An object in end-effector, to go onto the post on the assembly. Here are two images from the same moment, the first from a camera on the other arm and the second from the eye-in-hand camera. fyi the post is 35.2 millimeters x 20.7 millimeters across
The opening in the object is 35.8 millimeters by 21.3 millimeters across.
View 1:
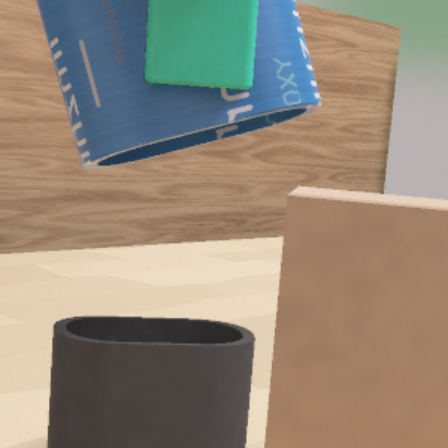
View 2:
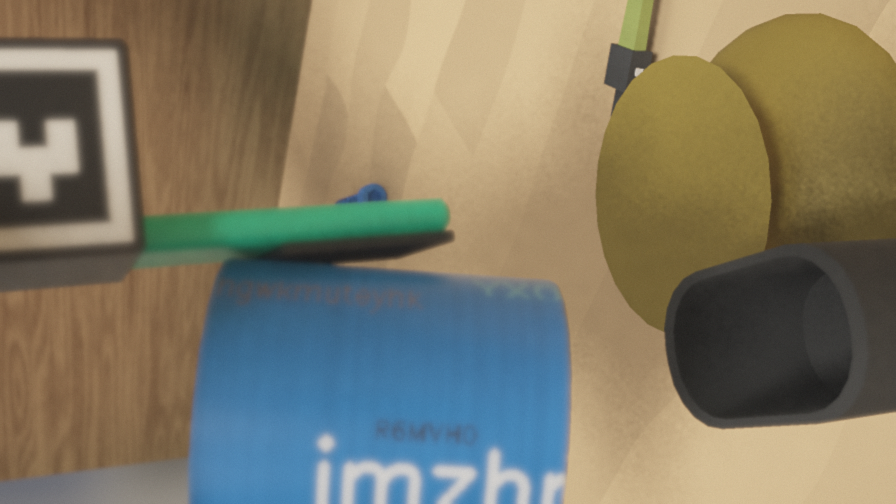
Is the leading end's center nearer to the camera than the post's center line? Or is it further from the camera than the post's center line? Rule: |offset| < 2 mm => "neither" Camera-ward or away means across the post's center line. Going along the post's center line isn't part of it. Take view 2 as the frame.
Nearer
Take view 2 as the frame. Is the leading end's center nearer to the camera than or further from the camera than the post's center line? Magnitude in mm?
5 mm nearer
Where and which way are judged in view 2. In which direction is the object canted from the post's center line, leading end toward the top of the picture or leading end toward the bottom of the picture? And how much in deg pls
10.0 degrees down
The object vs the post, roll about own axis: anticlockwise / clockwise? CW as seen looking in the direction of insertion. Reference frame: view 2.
Clockwise
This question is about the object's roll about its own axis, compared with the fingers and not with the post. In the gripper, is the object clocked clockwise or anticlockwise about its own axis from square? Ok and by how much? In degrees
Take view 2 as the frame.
0.9 degrees anticlockwise
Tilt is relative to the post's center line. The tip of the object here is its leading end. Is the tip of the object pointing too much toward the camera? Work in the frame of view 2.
Yes
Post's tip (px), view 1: (155,330)
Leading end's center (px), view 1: (202,137)
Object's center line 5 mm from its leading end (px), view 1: (194,108)
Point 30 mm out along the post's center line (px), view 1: (167,158)
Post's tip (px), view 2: (751,341)
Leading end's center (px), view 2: (529,413)
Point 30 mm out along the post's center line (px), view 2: (536,364)
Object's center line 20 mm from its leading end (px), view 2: (333,401)
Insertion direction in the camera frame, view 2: [0.92, -0.04, 0.40]
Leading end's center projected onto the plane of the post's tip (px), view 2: (787,380)
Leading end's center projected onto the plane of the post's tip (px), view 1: (187,337)
